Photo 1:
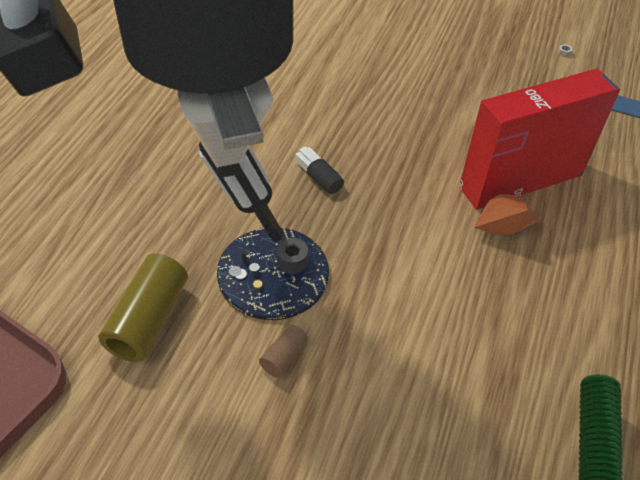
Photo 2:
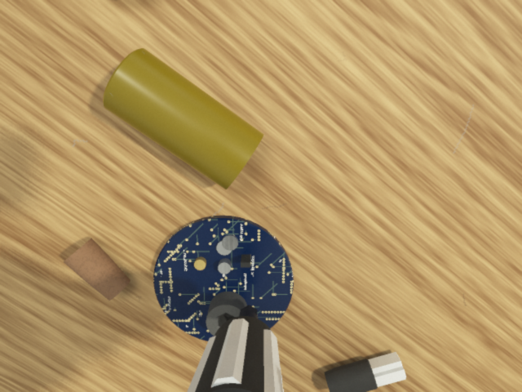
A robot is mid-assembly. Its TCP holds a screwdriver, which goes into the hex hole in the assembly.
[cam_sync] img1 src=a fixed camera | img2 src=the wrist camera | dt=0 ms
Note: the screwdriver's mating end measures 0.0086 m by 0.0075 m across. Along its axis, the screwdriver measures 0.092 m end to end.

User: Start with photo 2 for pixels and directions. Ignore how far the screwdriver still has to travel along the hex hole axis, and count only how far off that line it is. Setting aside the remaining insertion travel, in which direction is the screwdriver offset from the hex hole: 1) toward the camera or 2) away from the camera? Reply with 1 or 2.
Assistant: 1

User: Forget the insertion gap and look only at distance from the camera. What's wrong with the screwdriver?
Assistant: Too close to the camera.

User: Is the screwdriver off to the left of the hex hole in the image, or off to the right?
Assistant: It's off to the right.

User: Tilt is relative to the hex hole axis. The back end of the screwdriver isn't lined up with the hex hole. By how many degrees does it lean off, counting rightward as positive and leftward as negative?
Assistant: -2°

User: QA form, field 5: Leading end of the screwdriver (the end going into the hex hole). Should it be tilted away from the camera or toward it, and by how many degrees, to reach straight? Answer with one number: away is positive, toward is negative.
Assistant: -18°
